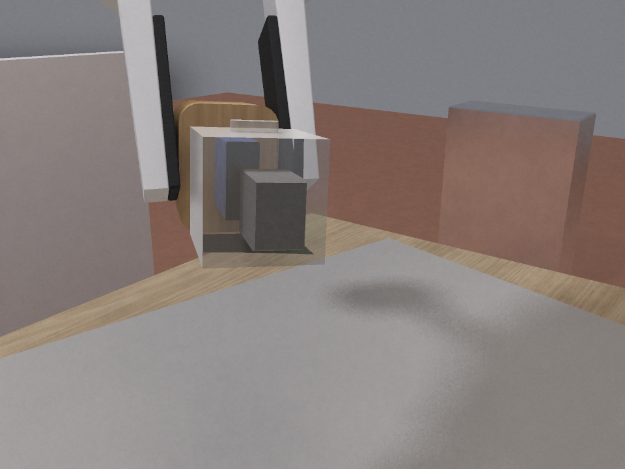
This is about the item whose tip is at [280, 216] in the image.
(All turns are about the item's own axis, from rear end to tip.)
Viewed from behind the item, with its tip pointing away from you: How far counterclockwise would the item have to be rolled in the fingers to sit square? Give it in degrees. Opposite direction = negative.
-4
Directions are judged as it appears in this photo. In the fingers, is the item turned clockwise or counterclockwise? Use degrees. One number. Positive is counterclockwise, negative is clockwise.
-4
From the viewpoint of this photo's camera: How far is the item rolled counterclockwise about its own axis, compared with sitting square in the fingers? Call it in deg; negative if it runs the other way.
-4
